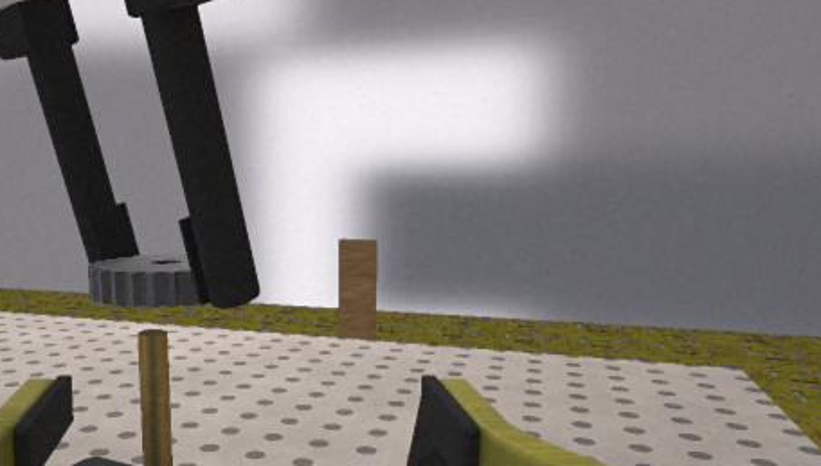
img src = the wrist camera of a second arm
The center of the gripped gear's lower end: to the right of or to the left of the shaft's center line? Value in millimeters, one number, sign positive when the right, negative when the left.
5
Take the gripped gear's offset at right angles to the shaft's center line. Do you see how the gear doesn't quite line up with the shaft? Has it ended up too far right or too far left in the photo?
It's ended up too far right.
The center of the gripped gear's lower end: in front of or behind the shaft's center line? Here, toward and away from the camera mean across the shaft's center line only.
behind
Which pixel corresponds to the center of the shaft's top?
[152, 332]
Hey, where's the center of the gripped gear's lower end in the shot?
[167, 293]
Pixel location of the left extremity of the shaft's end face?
[137, 333]
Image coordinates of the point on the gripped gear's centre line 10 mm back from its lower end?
[166, 263]
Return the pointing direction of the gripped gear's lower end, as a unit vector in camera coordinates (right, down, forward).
[0.02, 0.99, 0.15]
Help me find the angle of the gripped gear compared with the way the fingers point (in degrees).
15
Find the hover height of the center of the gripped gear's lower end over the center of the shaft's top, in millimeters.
9
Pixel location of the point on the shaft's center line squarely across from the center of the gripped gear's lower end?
[151, 304]
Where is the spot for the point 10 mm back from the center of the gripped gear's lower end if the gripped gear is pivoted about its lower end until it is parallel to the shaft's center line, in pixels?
[166, 263]
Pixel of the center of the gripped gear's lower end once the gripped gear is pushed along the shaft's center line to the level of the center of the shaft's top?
[168, 319]
